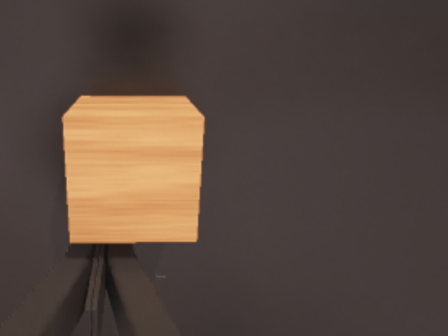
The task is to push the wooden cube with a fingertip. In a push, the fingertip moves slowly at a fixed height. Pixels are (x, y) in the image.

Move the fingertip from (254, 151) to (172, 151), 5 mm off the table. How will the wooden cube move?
It slides along with almost no turn.
